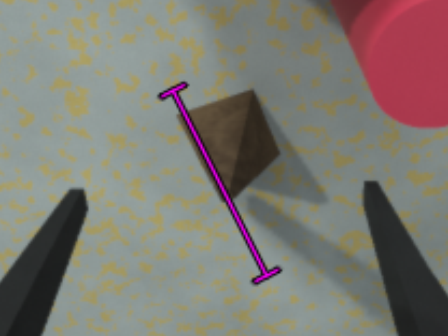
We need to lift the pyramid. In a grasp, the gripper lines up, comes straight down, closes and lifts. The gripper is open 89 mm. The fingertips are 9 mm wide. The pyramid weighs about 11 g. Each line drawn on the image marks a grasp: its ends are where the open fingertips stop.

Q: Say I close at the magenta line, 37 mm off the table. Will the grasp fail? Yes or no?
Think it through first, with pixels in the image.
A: Open fingertips: (173, 90) and (266, 275)
Way in: clear.
The fingers overlap it by 4 mm from their tips.
Width at the pads: 6 mm
Once gripped, the pads press on it about 20° from head-on.
Weight: about 11 g
Center of mass: (228, 150), 0 mm horizontally from the middle of where it's gripped
The pads can hold that.
Answer: No
